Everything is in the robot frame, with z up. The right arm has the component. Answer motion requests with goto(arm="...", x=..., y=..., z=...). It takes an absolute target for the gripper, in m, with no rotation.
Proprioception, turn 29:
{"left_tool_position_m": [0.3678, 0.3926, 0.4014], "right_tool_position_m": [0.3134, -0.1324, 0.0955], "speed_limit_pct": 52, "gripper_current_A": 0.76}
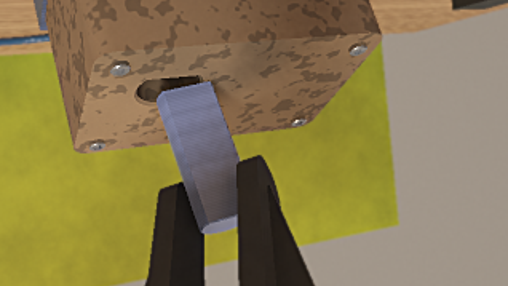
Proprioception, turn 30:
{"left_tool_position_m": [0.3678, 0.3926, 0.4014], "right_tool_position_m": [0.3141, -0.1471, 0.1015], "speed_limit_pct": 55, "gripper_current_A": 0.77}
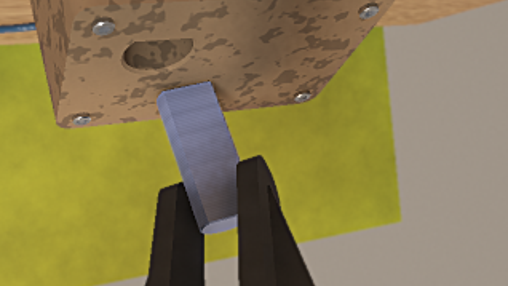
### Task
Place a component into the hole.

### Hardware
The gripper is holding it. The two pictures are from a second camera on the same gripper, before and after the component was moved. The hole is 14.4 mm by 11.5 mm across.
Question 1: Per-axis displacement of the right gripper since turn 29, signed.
[0.0007, -0.0147, 0.0060]
